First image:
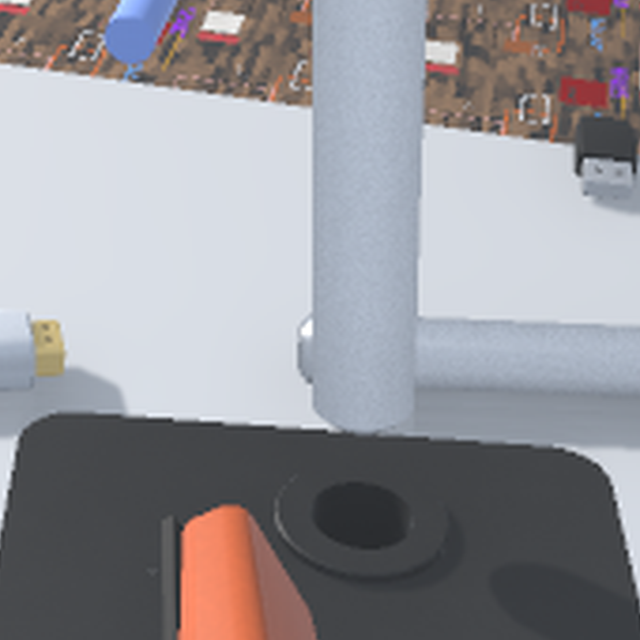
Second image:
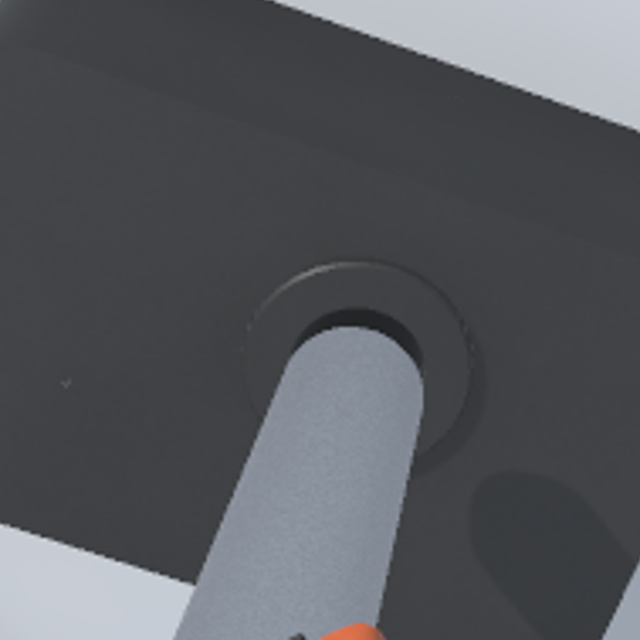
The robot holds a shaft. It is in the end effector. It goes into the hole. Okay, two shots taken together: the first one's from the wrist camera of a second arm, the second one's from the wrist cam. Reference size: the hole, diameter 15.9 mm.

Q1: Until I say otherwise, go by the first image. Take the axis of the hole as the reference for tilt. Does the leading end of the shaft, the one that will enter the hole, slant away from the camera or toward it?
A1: toward

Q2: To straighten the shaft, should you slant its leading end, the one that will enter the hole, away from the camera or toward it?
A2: away

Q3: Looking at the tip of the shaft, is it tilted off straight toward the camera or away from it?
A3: Toward

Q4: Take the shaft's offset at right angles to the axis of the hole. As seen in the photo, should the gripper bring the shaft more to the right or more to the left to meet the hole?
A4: It should bring it more to the right.

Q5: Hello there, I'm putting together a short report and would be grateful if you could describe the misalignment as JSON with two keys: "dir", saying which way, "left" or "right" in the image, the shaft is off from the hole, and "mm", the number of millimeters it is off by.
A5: {"dir": "left", "mm": 2.0}

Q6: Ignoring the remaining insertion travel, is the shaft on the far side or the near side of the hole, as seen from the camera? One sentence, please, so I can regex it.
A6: It is on the far side.

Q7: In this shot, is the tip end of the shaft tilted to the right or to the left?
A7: It's tilted to the right.

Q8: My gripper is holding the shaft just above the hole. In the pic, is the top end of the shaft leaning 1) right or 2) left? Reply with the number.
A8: 2

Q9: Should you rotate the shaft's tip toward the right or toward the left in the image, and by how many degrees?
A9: Toward the left, 6°
